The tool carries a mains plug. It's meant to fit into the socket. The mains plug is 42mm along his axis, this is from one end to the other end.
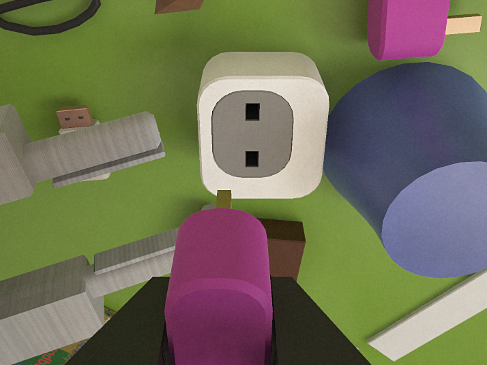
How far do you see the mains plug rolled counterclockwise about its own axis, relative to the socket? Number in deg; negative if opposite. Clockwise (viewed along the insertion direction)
0

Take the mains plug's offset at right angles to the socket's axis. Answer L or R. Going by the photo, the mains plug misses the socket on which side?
L

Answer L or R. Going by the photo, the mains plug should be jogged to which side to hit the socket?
R

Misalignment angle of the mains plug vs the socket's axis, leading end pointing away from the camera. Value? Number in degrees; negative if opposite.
0
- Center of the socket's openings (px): (252, 136)
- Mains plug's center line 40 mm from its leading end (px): (219, 350)
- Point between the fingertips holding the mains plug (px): (222, 287)
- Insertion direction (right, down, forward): [0.00, -0.47, 0.88]
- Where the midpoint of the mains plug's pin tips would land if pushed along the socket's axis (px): (229, 137)
